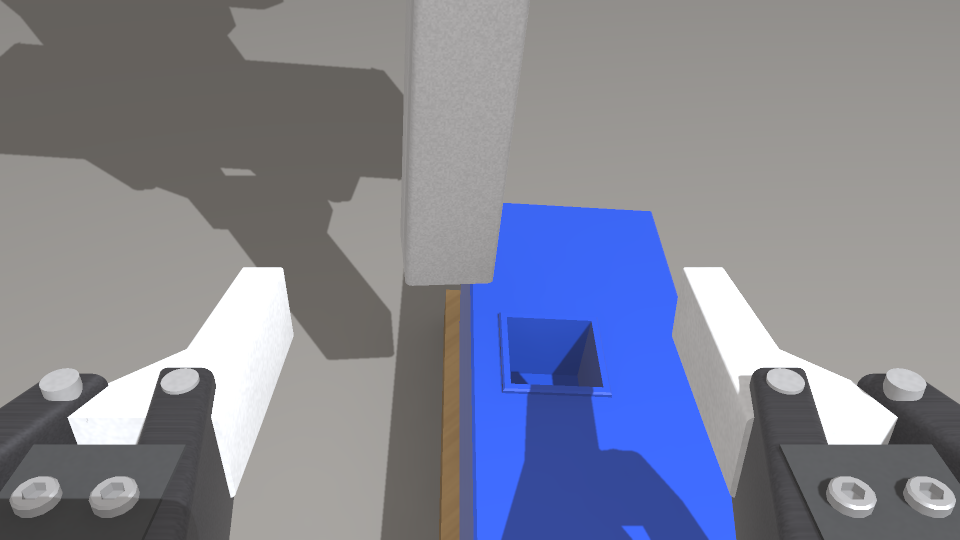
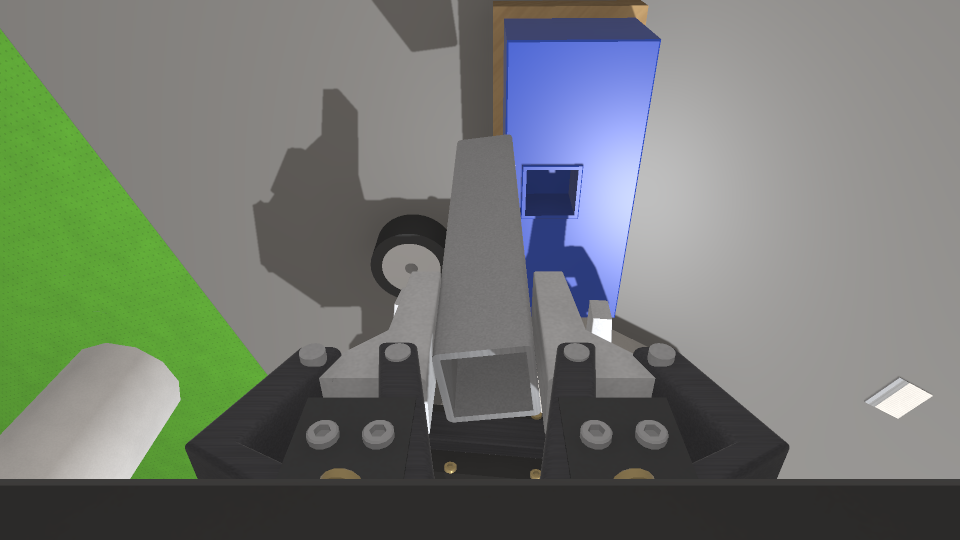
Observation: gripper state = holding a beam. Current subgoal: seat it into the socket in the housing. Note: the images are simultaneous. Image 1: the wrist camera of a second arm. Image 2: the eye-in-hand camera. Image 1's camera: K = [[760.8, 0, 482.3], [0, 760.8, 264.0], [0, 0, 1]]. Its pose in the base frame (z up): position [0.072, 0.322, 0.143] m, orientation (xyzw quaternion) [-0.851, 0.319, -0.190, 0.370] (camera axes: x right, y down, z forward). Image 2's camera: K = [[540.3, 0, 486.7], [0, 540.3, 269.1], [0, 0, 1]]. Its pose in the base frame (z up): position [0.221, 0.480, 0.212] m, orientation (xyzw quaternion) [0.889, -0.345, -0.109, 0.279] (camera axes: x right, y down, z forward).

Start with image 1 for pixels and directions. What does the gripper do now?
Turn the beam 7.0° clockwise, as seen from its back end. Move the beam 28 mm right and 15 mm closer to the camera. Then guide it straight in.

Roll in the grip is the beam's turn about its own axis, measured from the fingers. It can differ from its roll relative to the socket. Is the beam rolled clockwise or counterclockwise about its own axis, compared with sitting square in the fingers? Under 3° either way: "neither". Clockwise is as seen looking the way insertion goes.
Counterclockwise
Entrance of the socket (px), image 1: [553, 350]
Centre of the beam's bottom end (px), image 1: [445, 255]
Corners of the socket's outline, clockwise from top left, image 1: [506, 316], [591, 320], [603, 387], [511, 383]
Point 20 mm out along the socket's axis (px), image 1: [567, 286]
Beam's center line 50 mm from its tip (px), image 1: [460, 57]
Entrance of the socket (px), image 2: [551, 193]
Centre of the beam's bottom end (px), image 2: [487, 163]
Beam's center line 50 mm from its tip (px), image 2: [487, 233]
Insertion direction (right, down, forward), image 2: [0.00, -0.57, 0.82]
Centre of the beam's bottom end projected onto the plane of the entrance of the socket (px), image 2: [487, 151]
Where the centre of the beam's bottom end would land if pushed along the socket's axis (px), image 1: [442, 290]
